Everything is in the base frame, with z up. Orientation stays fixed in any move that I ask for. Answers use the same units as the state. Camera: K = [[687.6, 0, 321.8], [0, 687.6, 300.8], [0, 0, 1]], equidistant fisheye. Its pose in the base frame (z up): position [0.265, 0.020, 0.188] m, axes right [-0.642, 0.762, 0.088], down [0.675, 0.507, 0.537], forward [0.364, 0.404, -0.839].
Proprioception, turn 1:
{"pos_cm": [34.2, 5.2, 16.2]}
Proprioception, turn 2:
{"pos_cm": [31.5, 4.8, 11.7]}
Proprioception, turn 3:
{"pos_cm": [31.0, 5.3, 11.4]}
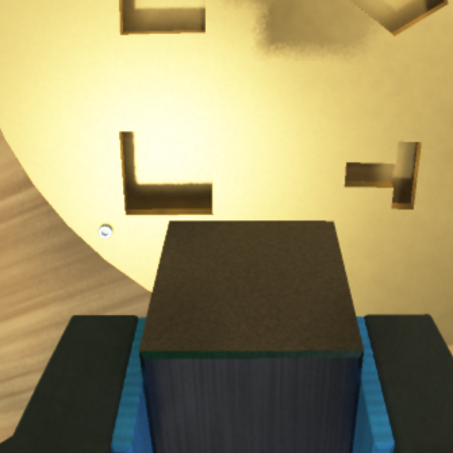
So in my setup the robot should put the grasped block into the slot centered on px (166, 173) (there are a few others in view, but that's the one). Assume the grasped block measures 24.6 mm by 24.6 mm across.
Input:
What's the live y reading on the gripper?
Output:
5.3 cm

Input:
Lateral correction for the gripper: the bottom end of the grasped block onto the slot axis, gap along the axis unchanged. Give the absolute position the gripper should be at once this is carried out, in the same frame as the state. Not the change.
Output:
[33.5, 4.3, 11.4]

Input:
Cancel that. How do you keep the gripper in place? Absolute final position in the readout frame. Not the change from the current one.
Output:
[31.0, 5.3, 11.4]
